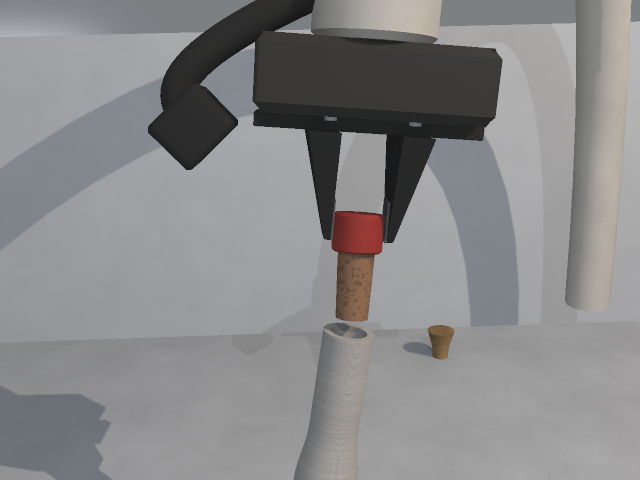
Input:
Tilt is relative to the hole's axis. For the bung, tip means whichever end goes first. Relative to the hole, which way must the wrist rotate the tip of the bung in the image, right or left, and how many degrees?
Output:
Left, 5 degrees

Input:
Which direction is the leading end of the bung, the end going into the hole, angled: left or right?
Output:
right

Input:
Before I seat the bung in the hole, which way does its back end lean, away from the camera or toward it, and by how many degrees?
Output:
Away from the camera, by 5 degrees.

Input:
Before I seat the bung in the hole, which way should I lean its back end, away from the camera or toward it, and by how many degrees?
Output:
Toward the camera, by 5 degrees.

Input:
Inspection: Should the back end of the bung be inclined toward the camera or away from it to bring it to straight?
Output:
The back end should be inclined 5° toward the camera.
